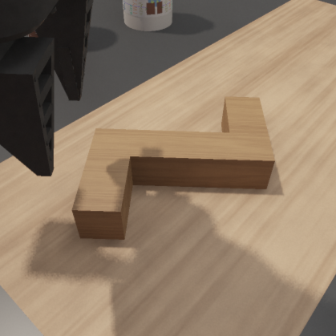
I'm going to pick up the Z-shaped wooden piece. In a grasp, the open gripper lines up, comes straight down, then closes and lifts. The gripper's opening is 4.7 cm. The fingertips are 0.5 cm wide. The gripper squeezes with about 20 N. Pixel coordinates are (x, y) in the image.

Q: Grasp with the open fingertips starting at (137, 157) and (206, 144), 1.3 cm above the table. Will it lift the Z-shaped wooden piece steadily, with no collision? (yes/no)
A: no
